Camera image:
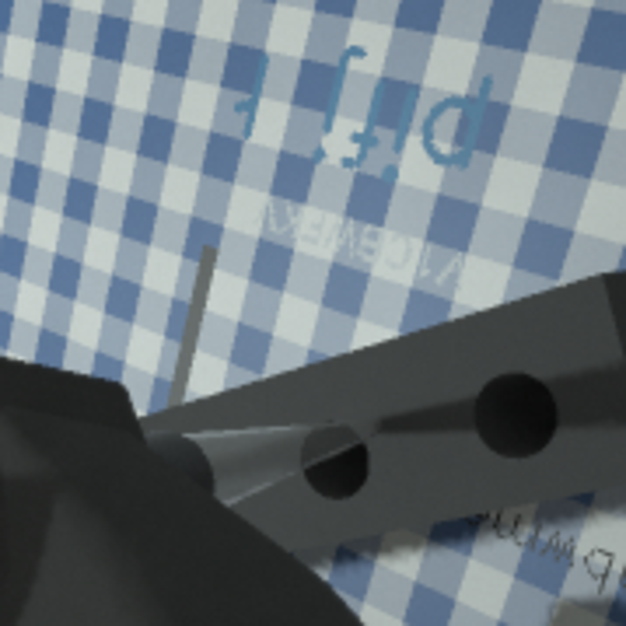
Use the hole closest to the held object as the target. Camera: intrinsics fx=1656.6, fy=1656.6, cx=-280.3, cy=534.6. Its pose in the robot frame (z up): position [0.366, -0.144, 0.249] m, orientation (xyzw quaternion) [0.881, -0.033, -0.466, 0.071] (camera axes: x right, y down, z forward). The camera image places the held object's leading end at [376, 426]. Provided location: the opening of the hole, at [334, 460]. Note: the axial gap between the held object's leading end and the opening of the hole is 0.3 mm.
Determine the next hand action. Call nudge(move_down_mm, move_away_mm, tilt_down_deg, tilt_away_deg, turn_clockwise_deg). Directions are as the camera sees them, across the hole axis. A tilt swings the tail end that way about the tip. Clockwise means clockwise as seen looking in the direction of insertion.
nudge(3.2, 7.2, -2, 9, 0)
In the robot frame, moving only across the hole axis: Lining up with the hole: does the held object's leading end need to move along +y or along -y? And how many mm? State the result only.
-y, 4.2 mm
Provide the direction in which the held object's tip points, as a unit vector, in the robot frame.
[-0.16, 0.01, -0.99]
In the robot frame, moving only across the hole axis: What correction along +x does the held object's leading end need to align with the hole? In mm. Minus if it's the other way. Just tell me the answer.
-6.7
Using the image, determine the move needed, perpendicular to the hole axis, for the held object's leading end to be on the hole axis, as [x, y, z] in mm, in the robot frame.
[-6.7, -4.2, 0.0]
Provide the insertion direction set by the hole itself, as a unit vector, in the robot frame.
[0.00, 0.00, -1.00]
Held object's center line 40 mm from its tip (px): [212, 470]
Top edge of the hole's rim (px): [326, 422]
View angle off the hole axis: 36°
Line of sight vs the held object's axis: 25°
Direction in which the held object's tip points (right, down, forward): [0.72, -0.16, 0.68]
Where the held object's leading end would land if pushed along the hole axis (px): [377, 426]
